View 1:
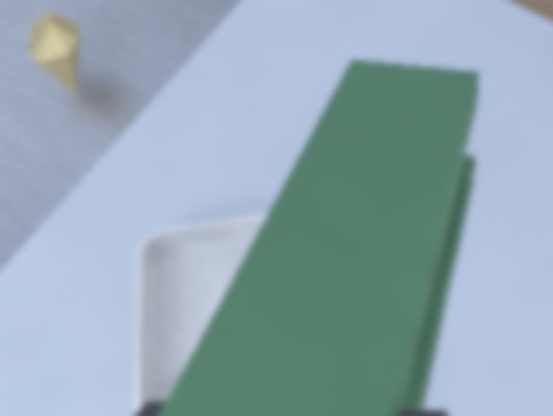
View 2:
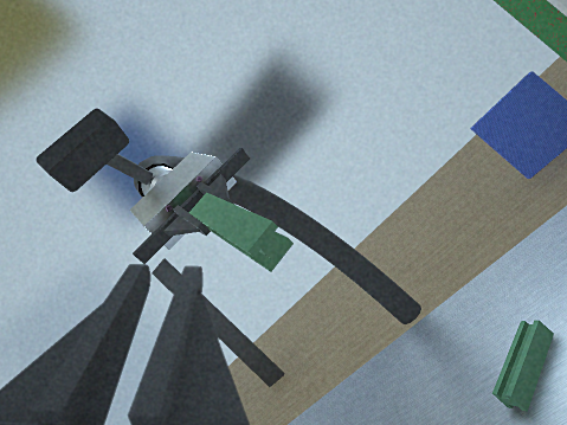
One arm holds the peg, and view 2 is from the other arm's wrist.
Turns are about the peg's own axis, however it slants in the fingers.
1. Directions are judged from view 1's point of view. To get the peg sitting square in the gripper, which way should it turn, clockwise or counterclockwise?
Counterclockwise
